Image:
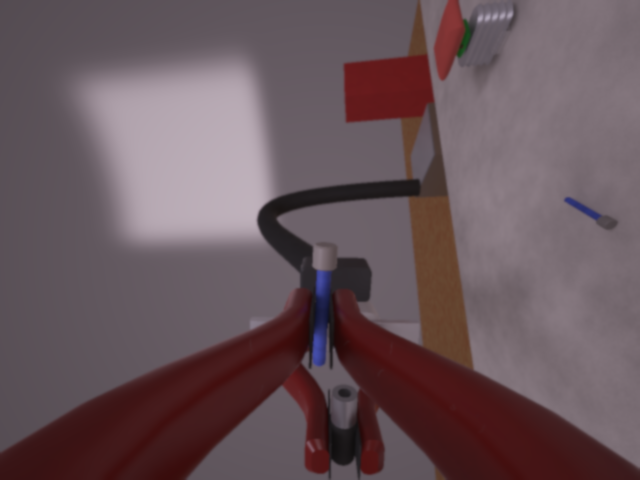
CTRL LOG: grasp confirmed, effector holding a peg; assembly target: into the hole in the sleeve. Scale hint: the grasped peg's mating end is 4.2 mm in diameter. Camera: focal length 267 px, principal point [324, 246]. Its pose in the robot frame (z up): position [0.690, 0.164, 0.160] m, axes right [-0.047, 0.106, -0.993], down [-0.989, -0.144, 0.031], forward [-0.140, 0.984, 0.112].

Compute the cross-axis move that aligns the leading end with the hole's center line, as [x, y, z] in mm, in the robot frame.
[-0.6, 2.3, -8.7]
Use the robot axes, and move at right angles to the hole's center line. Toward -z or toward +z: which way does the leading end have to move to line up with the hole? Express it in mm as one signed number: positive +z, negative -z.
-8.7
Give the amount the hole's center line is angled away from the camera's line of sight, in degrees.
53°
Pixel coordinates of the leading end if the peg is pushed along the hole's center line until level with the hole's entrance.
[318, 395]
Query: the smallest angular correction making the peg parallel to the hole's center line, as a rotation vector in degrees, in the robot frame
[0, -2, 5]
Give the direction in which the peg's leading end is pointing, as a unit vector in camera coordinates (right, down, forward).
[-0.05, 0.97, 0.24]
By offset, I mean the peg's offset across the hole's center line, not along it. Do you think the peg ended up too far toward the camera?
Yes
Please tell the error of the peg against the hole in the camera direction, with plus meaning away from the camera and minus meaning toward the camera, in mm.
-1.8 mm
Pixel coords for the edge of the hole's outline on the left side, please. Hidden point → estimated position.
[337, 392]
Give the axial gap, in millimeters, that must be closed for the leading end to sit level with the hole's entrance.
11.5 mm
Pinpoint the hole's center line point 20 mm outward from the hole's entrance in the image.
[346, 337]
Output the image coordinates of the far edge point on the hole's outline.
[344, 388]
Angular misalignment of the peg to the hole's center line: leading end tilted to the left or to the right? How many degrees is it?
Left, 2°
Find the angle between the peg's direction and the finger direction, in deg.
84°
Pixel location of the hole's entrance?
[344, 392]
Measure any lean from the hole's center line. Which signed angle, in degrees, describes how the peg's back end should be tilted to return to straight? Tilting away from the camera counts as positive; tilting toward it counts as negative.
+6°
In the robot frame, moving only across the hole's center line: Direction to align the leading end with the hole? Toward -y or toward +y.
+y
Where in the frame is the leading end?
[319, 363]
